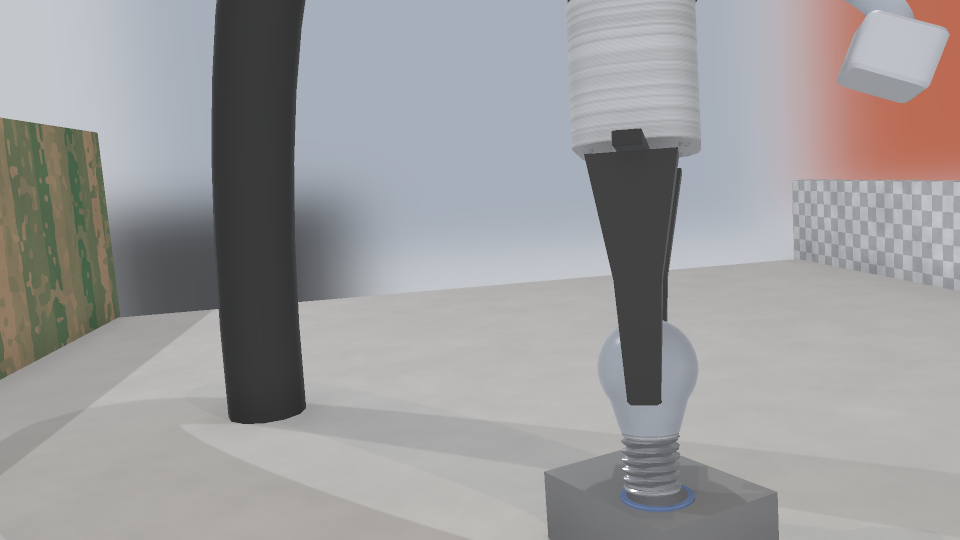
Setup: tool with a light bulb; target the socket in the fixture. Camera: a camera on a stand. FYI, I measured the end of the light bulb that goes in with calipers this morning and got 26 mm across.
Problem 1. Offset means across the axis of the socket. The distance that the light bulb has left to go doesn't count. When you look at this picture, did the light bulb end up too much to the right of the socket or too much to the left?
left

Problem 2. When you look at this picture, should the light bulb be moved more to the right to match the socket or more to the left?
right

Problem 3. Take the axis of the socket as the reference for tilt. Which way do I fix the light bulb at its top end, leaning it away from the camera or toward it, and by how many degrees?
Toward the camera, 7°
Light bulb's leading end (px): (652, 489)
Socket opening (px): (657, 493)
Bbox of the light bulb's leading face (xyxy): [625, 482, 679, 496]
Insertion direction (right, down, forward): [0.07, 0.99, 0.12]
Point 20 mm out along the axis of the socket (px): (655, 450)
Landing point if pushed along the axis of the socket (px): (652, 492)
